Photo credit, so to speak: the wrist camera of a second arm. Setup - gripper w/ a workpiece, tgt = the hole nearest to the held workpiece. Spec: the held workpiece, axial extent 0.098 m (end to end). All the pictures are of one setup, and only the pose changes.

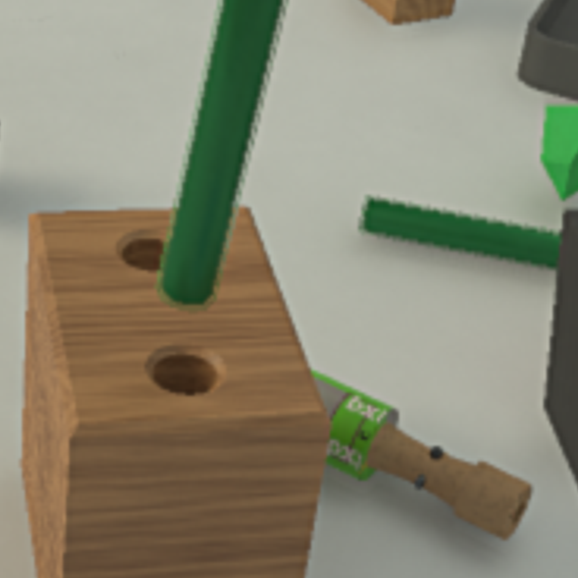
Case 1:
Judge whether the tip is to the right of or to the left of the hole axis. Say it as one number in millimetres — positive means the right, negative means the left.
-1
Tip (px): (185, 296)
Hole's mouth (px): (185, 369)

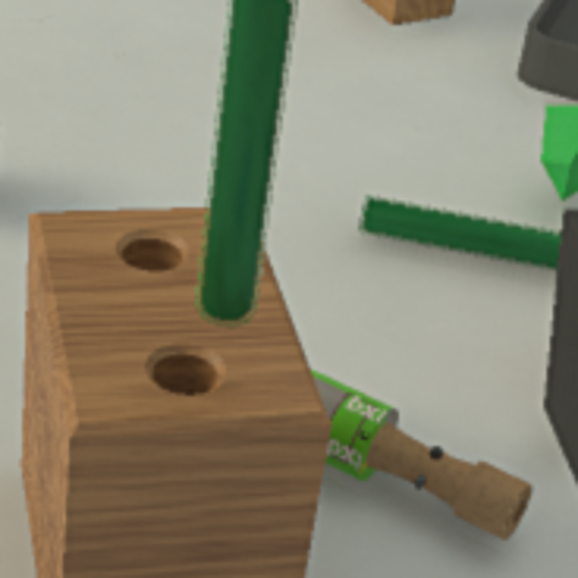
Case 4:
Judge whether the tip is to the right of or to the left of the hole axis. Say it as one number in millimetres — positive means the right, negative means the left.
5
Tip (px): (225, 310)
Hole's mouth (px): (185, 369)

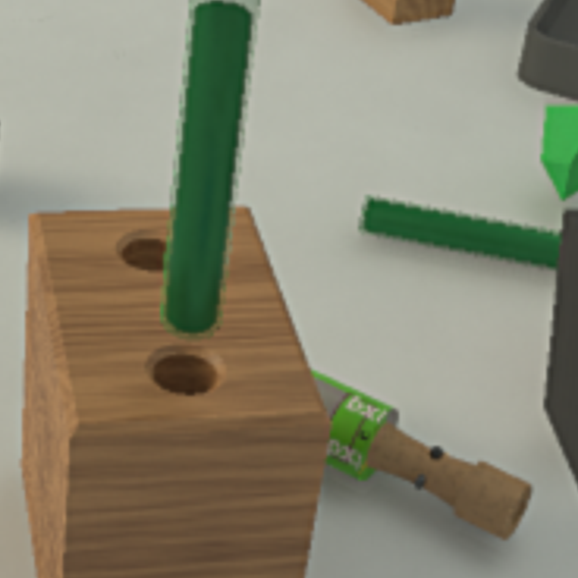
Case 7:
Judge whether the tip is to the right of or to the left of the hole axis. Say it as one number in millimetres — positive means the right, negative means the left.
0
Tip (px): (190, 323)
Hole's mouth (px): (185, 369)
